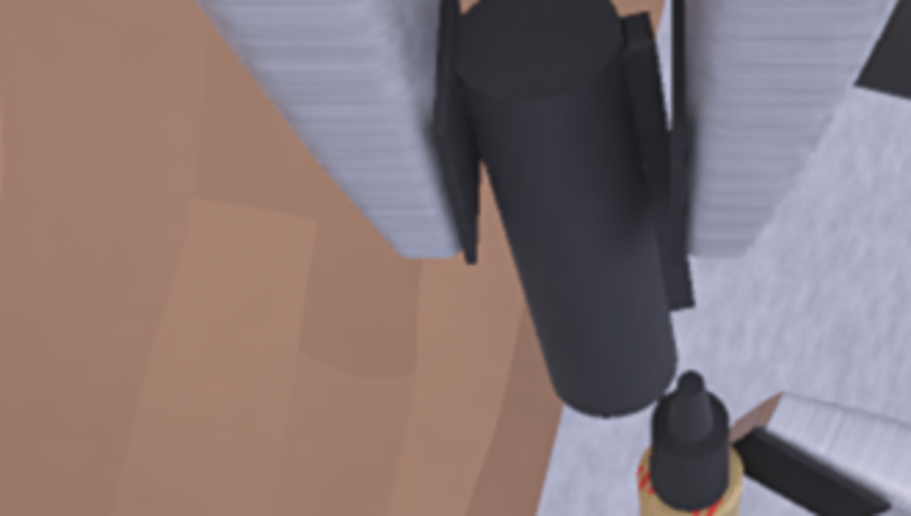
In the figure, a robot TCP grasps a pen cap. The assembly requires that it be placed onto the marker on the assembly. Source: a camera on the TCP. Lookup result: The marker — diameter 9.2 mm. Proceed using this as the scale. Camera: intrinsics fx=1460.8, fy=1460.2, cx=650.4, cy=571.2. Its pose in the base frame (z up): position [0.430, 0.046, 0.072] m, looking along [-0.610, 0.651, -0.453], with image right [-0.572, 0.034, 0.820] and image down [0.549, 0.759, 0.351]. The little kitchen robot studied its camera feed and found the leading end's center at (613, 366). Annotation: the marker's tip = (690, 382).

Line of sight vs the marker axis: 25.8°
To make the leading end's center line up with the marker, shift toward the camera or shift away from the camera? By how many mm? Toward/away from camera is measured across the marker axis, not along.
Toward, 2 mm
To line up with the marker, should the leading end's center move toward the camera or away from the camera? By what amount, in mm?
Toward, 2 mm
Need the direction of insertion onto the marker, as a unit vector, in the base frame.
[-0.42, 0.86, -0.30]
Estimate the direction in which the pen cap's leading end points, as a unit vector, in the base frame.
[-0.35, 0.93, -0.14]
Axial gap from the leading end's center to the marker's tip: 1 mm
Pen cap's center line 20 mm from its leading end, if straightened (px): (603, 258)
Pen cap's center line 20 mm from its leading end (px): (580, 226)
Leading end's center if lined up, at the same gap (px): (690, 377)
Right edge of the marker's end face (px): (704, 382)
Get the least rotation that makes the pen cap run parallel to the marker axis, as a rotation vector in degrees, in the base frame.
[-9, -3, 5]
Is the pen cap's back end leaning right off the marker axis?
No
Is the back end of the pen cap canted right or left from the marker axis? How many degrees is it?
Left, 5.2°
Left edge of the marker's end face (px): (676, 383)
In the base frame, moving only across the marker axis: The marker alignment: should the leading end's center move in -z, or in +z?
+z
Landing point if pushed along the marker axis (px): (614, 371)
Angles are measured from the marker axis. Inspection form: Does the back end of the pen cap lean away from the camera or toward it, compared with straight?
The back end leans 9.7° away from the camera.
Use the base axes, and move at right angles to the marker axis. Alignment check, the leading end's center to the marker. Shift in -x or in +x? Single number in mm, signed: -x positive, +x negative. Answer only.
3
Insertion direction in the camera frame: [0.02, 0.32, 0.95]
